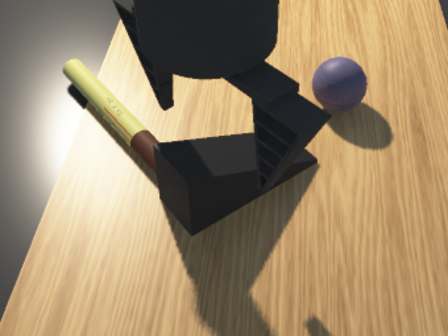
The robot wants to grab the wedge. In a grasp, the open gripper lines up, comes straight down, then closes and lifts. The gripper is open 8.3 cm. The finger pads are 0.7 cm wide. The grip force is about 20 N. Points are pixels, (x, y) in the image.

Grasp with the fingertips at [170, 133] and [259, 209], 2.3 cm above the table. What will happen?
It's held firmly, and lifts cleanly.
